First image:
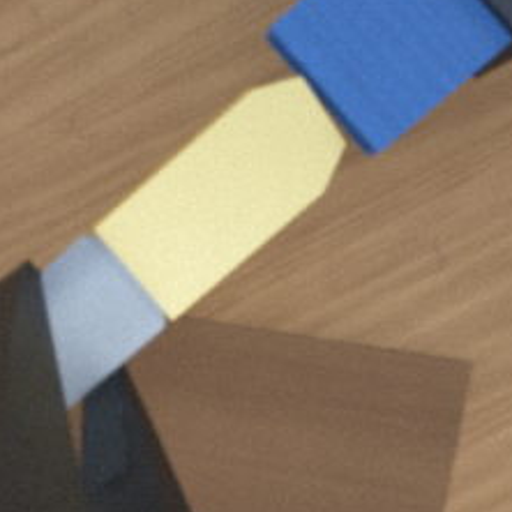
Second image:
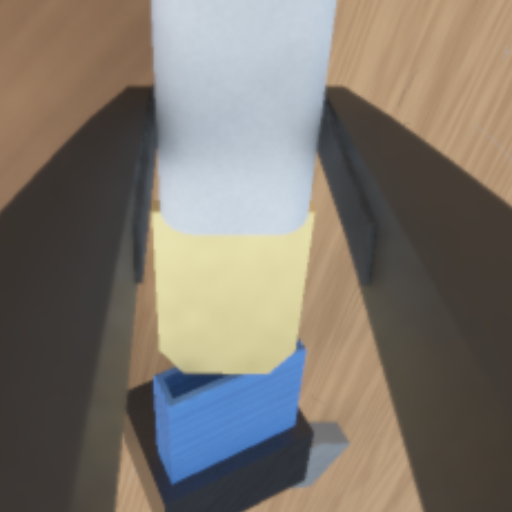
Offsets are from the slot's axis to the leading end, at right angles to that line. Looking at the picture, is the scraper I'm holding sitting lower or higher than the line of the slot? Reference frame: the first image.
lower
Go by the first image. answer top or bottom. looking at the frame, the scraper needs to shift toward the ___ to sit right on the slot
top
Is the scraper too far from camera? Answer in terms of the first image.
No
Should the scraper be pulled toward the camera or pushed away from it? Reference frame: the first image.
pushed
